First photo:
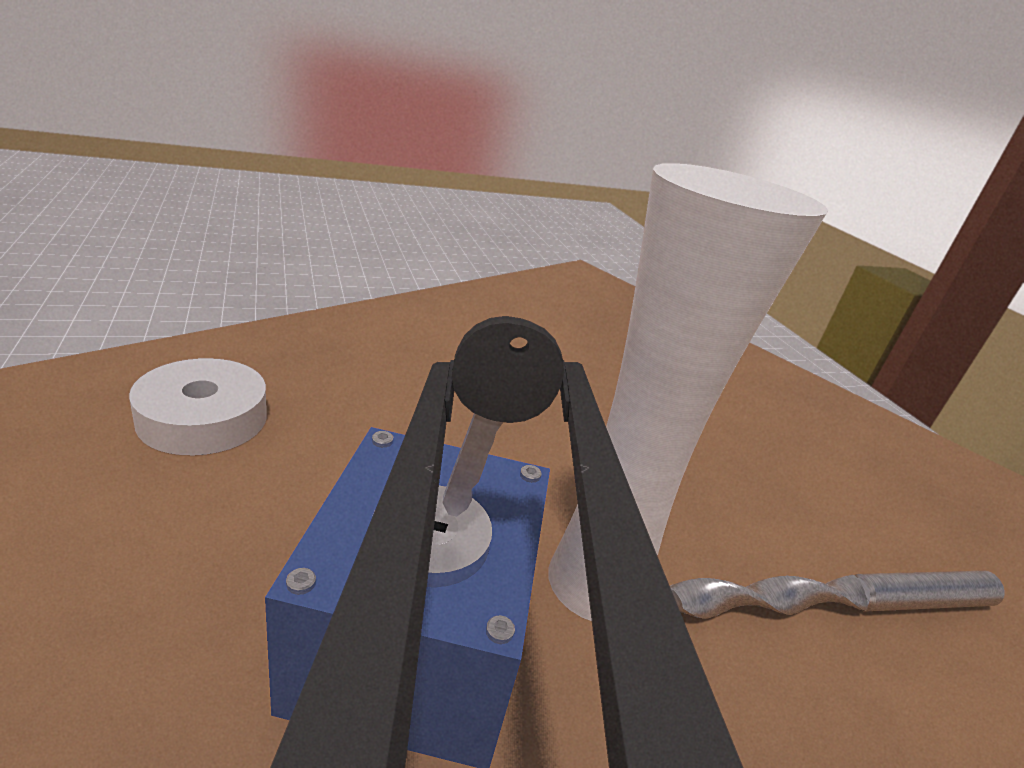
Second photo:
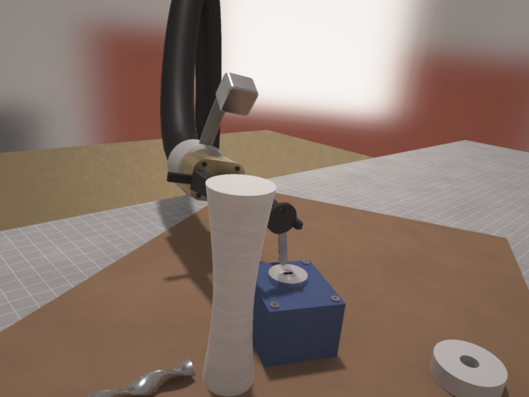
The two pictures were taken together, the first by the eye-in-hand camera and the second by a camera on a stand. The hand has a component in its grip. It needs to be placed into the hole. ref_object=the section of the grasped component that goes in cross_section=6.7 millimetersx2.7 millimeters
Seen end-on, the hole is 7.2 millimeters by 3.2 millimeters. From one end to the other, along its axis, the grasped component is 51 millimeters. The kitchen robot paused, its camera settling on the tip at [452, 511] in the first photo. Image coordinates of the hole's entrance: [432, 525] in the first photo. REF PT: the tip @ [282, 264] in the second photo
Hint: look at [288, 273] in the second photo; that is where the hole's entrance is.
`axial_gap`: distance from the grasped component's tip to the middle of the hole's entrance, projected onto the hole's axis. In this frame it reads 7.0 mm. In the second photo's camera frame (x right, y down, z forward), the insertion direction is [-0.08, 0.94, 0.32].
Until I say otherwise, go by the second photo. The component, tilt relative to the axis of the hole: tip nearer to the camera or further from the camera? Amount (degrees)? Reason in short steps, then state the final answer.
If it were straight, the component would be seen about 63° from end-on
It's seen about 55° from end-on
Its top leans 63 - 55 = 8° nearer to the camera, so its tip points further from the camera
Answer: 8° further
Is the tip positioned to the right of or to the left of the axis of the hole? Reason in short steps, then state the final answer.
Tip at [282, 264], hole at [288, 273]
Gap along the axis ≈ 7.0 mm
Pushed straight in, it lands at [281, 272]
Its miss has a component of 6.3 px to the left
Scale that way ≈ 1.34 px/mm
Offset = 6.3 / 1.34 = 4.7 mm
Answer: Left
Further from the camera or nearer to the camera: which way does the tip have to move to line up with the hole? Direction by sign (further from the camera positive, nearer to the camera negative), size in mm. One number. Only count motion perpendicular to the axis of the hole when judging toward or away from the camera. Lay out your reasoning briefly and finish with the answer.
The second photo: tip at [282, 264], hole at [288, 273]
The first photo: tip at [452, 511], hole at [432, 525]
Let g be the gap along the axis, d the offset away from the second photo's camera, and s the offset to the right in the second photo
s ≈ -4.7 mm
In the second photo it looks 5.9 mm out along the axis: 0.88 g + 0.48 d = 5.9
In the first photo it looks 3.6 mm out along the axis: 0.71 g - 0.6 d + 0.37 s = 3.6
Solving: g = 7.0 mm, d = -0.6 mm
Answer: 0.6
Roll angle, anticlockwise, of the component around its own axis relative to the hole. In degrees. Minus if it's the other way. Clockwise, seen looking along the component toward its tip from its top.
9
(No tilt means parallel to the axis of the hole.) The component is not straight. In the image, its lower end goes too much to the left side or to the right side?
right
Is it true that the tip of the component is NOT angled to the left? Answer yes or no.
yes
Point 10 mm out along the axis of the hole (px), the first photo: [437, 494]
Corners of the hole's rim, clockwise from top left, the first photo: [420, 517], [448, 524], [445, 533], [416, 526]
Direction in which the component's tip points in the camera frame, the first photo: [-0.33, 0.84, 0.44]
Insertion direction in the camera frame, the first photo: [-0.17, 0.84, 0.51]
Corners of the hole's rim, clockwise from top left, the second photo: [282, 272], [291, 271], [293, 274], [284, 274]
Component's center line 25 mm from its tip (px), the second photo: [281, 235]
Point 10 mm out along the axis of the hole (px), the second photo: [289, 261]
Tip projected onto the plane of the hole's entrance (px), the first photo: [449, 533]
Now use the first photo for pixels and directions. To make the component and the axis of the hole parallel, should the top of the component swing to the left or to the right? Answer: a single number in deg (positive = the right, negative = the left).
-10
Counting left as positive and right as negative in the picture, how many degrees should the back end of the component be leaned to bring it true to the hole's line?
10°
